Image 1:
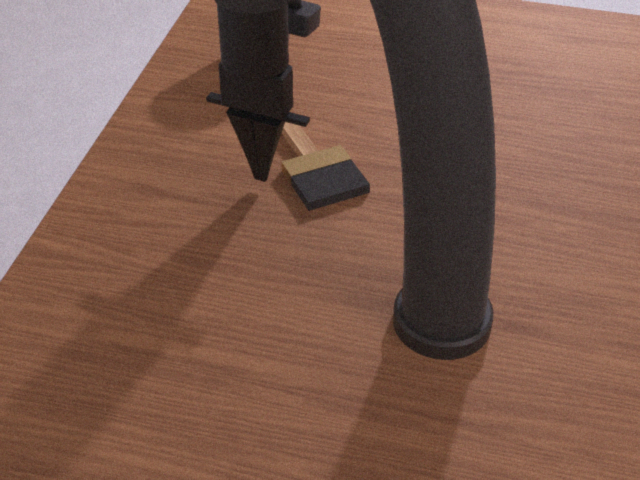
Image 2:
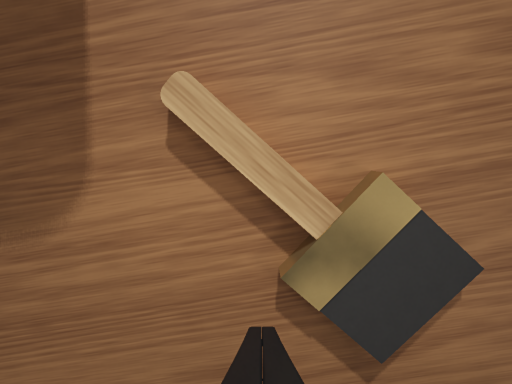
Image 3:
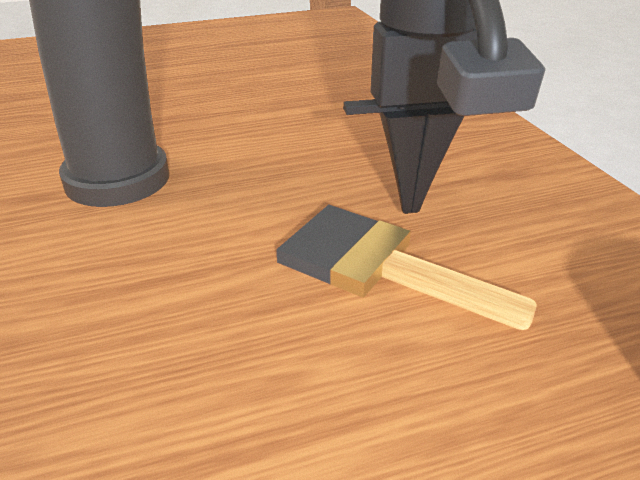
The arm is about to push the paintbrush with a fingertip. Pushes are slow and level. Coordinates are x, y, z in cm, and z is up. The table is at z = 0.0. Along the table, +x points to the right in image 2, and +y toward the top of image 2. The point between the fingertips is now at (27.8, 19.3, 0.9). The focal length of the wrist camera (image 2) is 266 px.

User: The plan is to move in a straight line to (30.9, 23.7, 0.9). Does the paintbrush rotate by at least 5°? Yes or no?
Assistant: No

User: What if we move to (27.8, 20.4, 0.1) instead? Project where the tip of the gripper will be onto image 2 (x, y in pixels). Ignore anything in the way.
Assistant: (261, 301)
